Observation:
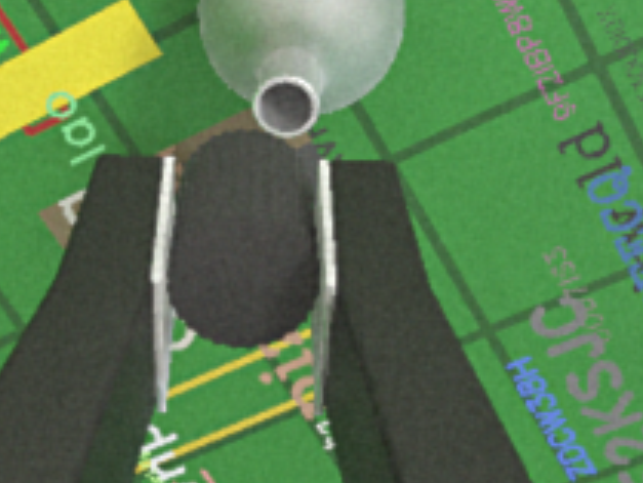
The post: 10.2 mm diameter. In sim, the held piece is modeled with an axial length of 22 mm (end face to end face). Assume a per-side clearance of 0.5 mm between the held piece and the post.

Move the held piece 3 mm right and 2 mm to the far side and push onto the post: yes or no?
No. Tilt the held piece's tail end 5 degrees left, pivoting on its leading end. Then make that move, and push it straight on.
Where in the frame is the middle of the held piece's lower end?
[245, 188]
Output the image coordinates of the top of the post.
[285, 107]
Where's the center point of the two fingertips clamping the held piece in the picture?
[244, 225]
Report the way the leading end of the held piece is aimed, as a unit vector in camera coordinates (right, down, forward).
[-0.02, -0.35, 0.94]
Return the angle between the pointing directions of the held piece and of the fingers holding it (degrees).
15 degrees
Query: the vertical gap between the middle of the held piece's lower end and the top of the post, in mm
31 mm
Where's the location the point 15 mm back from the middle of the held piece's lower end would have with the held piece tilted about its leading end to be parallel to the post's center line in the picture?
[232, 251]
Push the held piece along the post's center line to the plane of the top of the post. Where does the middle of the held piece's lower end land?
[266, 92]
